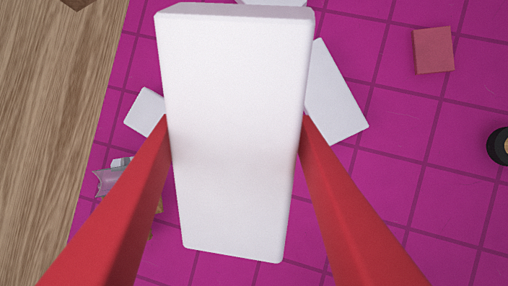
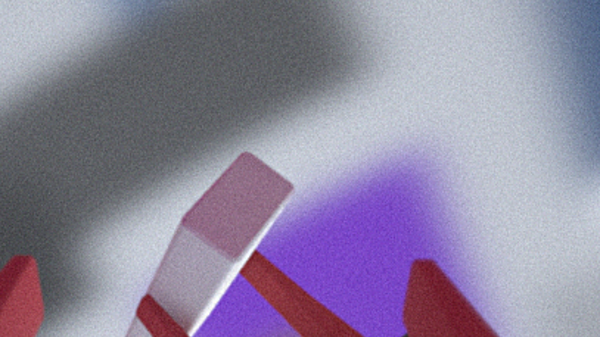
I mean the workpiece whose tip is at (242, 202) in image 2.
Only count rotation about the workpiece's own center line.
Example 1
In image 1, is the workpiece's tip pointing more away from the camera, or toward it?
away

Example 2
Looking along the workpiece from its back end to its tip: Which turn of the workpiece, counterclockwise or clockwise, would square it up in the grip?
counterclockwise

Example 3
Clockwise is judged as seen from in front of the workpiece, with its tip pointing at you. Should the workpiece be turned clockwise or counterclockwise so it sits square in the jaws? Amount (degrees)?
11 deg clockwise

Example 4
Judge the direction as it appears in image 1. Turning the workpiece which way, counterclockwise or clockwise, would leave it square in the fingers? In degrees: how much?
11 deg counterclockwise

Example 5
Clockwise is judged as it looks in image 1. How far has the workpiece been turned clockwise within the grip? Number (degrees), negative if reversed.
11
